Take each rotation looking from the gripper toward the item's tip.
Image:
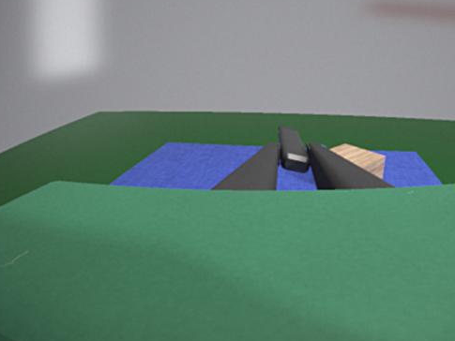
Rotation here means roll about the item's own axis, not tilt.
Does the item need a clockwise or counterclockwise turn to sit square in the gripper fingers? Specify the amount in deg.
14.0° counterclockwise
